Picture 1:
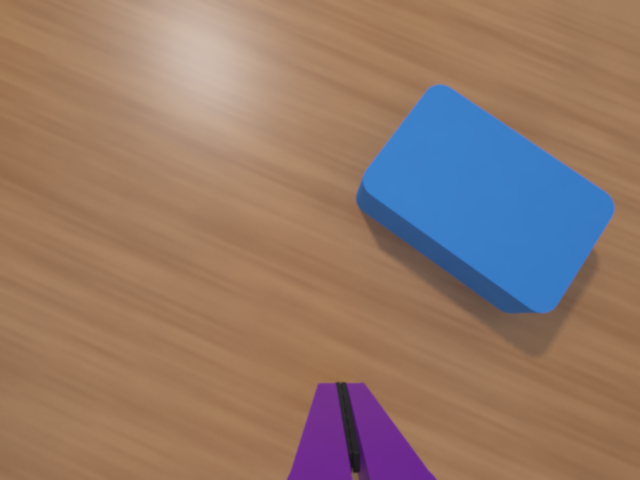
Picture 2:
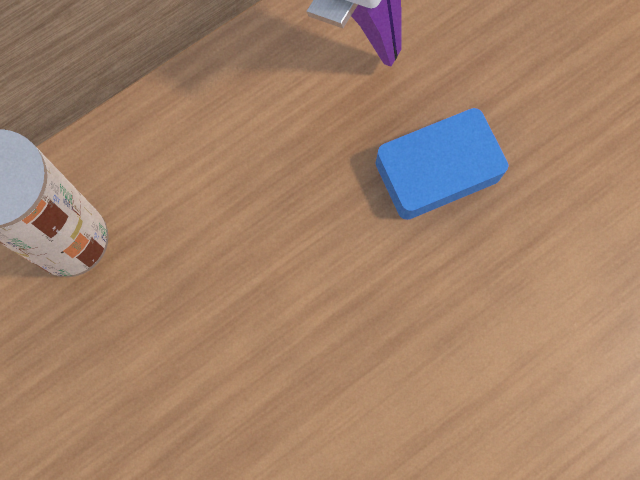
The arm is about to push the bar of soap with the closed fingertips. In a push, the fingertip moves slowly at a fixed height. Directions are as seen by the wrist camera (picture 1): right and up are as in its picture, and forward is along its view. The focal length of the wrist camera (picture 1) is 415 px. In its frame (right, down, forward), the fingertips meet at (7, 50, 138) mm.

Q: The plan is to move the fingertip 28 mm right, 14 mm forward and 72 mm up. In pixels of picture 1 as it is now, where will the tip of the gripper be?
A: (414, 180)

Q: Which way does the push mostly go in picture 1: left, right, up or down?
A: up

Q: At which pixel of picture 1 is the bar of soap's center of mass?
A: (475, 202)

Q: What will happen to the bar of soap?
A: It slides, and turns clockwise by about 25° (seen from above).
